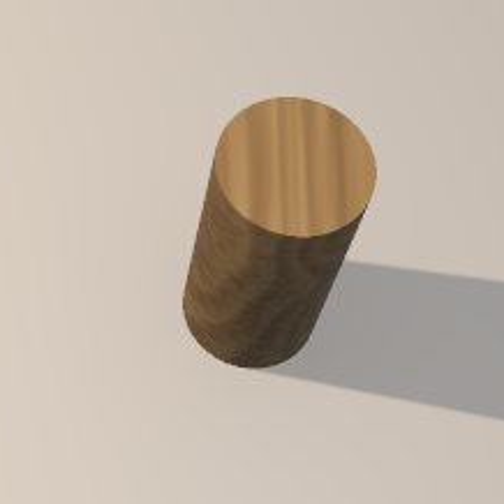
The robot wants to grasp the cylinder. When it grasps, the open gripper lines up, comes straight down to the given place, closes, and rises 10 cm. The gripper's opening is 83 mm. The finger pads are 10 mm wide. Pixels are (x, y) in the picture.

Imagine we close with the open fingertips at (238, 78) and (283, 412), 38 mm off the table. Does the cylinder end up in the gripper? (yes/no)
yes
